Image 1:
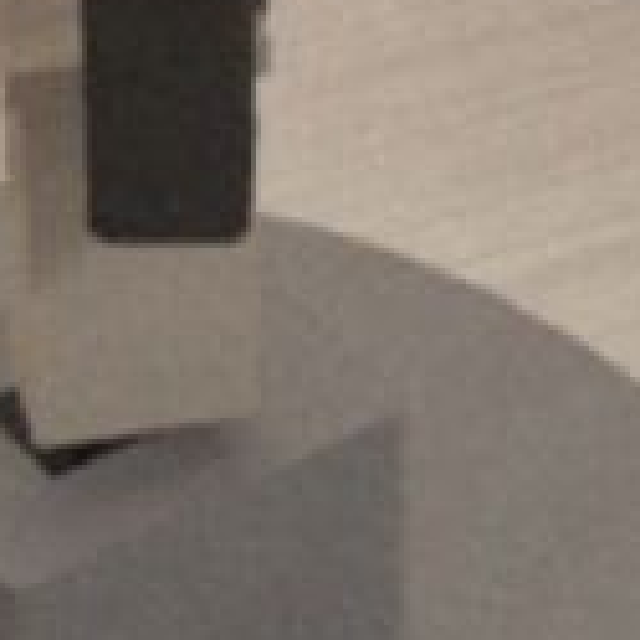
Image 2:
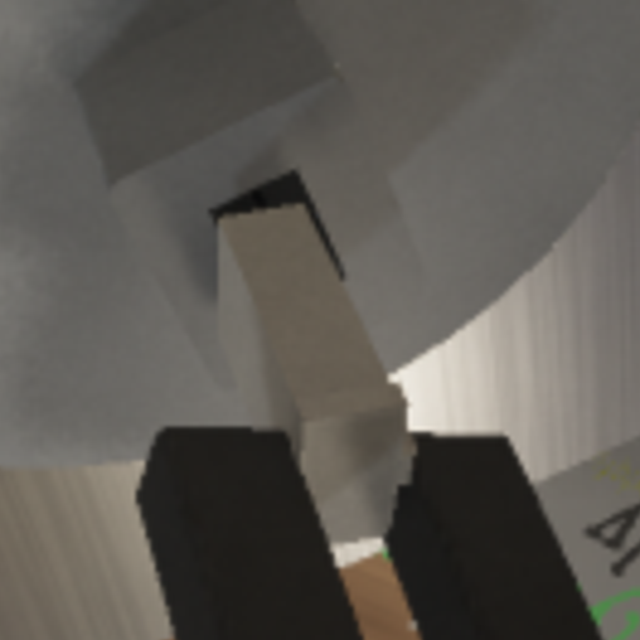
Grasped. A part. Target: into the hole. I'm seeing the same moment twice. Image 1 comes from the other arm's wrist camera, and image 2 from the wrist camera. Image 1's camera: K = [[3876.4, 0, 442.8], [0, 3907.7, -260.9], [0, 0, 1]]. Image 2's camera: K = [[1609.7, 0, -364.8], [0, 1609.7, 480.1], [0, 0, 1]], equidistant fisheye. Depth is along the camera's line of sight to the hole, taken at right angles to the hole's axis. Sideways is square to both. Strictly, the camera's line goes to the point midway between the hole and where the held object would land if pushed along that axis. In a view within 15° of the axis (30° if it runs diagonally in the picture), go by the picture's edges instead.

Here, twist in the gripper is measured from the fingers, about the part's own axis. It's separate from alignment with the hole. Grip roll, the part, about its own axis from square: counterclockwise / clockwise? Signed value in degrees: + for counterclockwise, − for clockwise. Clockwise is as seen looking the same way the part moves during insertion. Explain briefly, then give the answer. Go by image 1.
Across its tip, its midline runs from (24, 412) to (244, 378)
Square in the fingers, that would run from (22, 394) to (246, 396)
So it's rolled about 15° counterclockwise
Answer: 15
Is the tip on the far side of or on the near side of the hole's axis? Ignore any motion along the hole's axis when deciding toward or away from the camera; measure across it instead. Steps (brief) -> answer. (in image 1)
Image 1: tip at (134, 395), hole at (115, 395)
Image 2: tip at (258, 267), hole at (280, 245)
Let g be the gap along the axis, d the offset away from image 1's camera, and s the offset to the right in image 1
s ≈ 1.0 mm
In image 1 it looks -0.1 mm out along the axis: 0.78 g + 0.63 d = -0.1
In image 2 it looks -2.2 mm across the axis (right is positive): 0.87 d - 0.49 s = -2.2
Solving: g = 1.5 mm, d = -2.0 mm
Answer: Near side
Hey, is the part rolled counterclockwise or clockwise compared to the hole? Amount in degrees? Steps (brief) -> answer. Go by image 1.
Across its tip, its midline runs from (24, 412) to (244, 378)
Matched to the hole, that would run from (39, 436) to (227, 355)
So it's rolled about 21° clockwise
Answer: Clockwise, 21 degrees
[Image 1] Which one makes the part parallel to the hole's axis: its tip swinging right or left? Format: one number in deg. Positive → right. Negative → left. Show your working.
Tip at (134, 395)
10 mm back along its center line: (130, 231)
If it were straight, that would be at (127, 235)
The difference has a component of 2.9 px right
At about 20.21 px/mm, that's 2.9 / 20.21 = 0.1 mm
Its rear end leans asin(0.1 / 10) = 1° that way, so its tip points left
Answer: 1
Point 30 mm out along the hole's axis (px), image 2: (397, 537)
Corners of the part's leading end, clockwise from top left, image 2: (216, 215), (302, 201), (297, 316), (216, 330)
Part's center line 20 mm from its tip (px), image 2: (339, 456)
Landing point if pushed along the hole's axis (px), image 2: (253, 255)
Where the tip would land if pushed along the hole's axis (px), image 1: (135, 418)
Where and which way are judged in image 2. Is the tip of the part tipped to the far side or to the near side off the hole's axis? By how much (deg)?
Near side, 2 degrees
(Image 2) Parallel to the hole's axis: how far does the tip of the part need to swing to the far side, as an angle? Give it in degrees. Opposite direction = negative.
2
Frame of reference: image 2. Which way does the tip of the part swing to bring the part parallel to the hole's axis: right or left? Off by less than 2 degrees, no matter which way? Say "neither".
neither
